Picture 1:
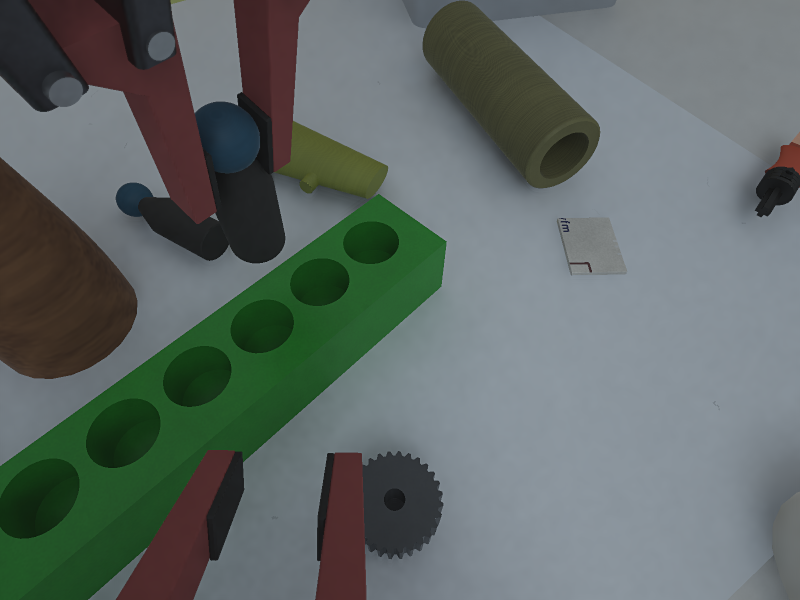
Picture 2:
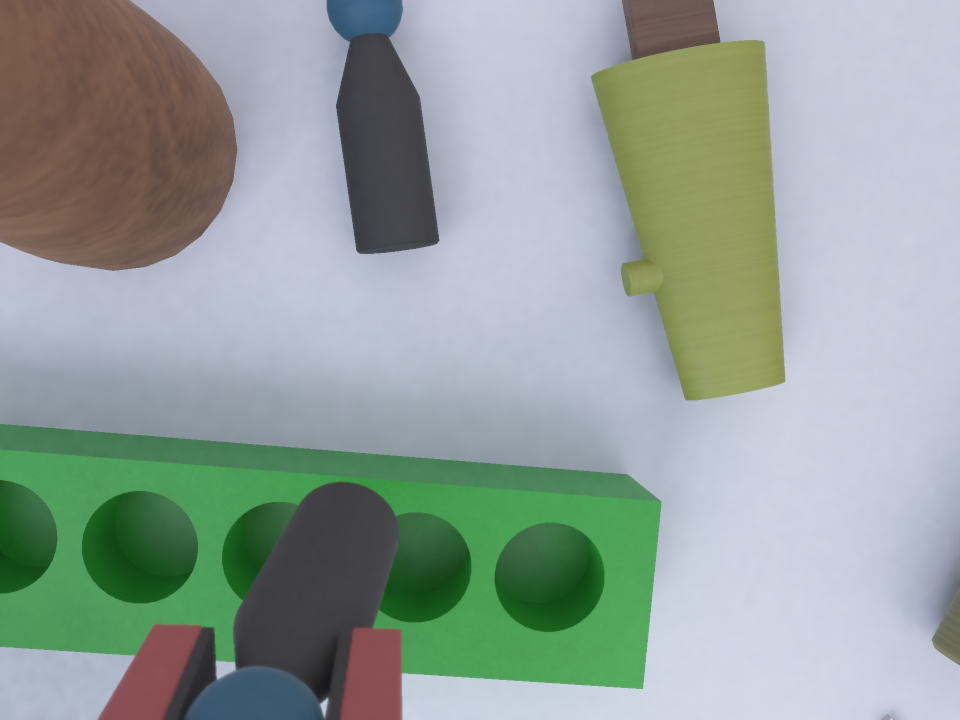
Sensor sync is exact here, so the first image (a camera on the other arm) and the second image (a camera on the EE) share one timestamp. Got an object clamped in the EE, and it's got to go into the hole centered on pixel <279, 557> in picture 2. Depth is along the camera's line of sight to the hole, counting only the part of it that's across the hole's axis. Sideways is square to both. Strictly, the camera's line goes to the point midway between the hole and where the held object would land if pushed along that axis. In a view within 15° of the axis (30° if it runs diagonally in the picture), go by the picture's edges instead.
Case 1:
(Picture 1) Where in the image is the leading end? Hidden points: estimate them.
(257,239)

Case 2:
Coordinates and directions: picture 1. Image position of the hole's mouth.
(262,325)

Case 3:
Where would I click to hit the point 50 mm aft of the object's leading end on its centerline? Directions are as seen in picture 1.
(224,137)

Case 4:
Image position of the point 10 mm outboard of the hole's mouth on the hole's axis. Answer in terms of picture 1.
(255,309)

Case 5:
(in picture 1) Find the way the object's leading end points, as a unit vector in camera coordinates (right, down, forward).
[-0.11, 0.35, 0.93]

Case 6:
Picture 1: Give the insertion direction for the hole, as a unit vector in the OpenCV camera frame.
[0.00, 0.56, 0.83]

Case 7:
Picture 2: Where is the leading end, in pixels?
(346,530)

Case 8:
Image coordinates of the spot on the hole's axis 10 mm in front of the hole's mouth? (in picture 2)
(269,573)

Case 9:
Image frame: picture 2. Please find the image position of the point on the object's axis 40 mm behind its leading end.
(278,685)

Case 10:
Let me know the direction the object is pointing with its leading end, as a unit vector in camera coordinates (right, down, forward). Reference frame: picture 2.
[0.06, -0.28, 0.96]

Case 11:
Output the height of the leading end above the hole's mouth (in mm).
23.2 mm

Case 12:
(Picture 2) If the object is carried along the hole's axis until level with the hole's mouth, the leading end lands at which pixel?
(358,500)

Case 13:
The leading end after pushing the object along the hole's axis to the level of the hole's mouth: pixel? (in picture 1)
(272,282)

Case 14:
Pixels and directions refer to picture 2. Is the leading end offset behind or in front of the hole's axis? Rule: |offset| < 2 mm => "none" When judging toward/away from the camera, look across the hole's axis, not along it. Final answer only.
In front

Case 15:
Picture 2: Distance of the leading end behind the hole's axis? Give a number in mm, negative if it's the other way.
-16.3

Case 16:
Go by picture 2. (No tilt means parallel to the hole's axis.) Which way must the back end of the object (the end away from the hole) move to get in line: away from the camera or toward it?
Toward it

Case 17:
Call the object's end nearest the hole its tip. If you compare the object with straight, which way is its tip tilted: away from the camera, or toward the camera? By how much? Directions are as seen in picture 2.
Toward the camera, 15 degrees

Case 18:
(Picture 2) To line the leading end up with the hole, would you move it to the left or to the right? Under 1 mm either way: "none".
Left

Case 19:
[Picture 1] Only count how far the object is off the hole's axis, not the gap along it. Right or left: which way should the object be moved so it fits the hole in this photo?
left

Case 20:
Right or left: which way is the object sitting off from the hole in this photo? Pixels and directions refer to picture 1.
right
